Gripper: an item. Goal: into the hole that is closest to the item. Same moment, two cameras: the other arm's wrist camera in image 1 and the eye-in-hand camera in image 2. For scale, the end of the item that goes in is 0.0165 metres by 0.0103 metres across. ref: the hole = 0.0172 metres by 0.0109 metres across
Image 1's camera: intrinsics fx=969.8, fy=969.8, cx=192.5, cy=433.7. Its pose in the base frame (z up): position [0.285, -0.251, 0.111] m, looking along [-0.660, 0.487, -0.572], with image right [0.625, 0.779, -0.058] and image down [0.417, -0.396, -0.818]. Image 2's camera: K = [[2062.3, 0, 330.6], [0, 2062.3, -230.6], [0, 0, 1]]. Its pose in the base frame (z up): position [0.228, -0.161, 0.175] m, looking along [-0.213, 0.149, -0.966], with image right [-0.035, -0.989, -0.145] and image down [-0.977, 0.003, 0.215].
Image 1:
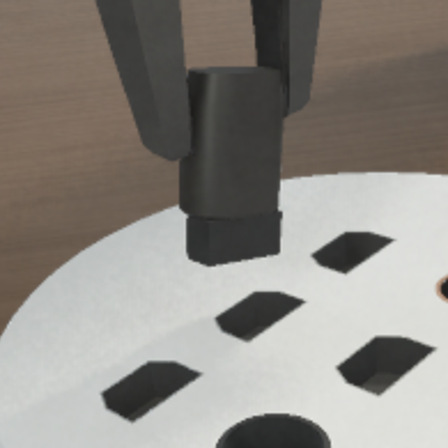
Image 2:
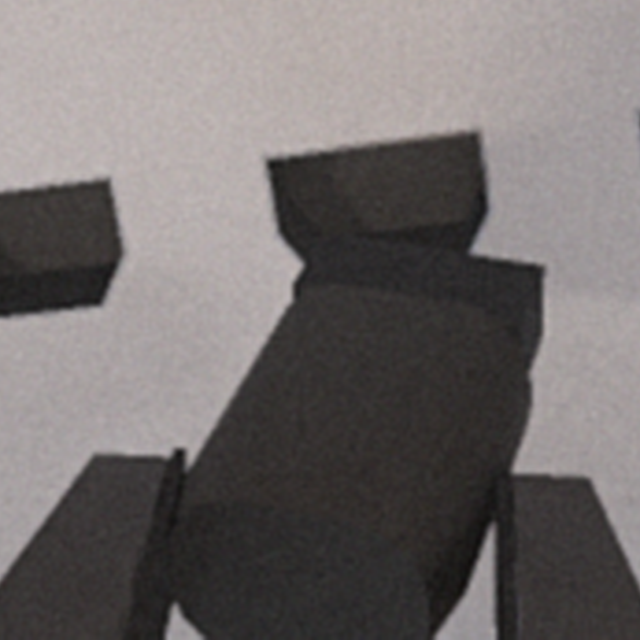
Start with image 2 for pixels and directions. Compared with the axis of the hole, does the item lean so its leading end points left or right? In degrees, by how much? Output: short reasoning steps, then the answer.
Leading end at (433,307)
30 mm back along its center line: (307,568)
If it were straight, that would be at (425,539)
The difference has a component of 116.5 px left
At about 16.71 px/mm, that's 116.5 / 16.71 = 7.0 mm
Its rear end leans asin(7.0 / 30) = 13° that way, so its leading end points right
Answer: Right, 13 degrees
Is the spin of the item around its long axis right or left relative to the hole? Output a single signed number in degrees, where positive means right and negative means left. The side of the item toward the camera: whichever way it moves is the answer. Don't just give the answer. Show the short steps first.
Across its leading end, its midline runs from (326,289) to (543,326)
Matched to the hole, that would run from (327,306) to (542,308)
So it's rolled about 10° right
Answer: 10
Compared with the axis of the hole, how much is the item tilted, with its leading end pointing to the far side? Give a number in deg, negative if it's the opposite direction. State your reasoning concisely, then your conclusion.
Leading end at (433,307)
30 mm back along its center line: (307,568)
If it were straight, that would be at (425,539)
The difference has a component of 48.5 px to the far side
At about 15.02 px/mm, that's 48.5 / 15.02 = 3.2 mm
Its rear end leans asin(3.2 / 30) = 6° that way, so its leading end points to the near side
Answer: -6
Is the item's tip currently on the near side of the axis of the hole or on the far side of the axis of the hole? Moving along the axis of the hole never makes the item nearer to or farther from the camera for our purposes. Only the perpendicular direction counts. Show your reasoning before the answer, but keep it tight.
Image 2: leading end at (433,307), hole at (381,209)
Image 1: leading end at (227,254), hole at (256,313)
Let g be the gap along the axis, d the offset away from image 2's camera, and s the offset to the right in image 2
s ≈ 4.4 mm
In image 2 it looks 6.6 mm out along the axis: 0.41 g + 0.91 d - 0.03 s = 6.6
In image 1 it looks 11.2 mm out along the axis: 0.85 g + 0.43 d - 0.29 s = 11.2
Solving: g = 14.2 mm, d = 1.0 mm
Answer: Far side
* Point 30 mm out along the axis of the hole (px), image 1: (243,167)
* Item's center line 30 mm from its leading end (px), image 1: (233,83)
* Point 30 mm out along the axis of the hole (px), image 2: (363,396)
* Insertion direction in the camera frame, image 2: [0.06, -0.20, 0.98]
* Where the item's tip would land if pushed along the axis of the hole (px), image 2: (435,227)
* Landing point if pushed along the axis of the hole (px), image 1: (234,319)
